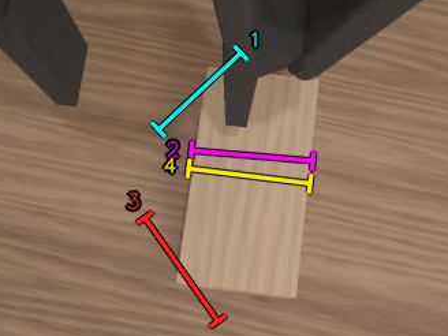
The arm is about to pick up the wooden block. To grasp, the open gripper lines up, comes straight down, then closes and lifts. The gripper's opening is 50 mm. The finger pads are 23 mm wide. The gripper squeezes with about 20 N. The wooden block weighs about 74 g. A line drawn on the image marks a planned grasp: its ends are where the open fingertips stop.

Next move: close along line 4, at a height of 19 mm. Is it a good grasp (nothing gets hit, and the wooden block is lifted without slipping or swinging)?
Yes.
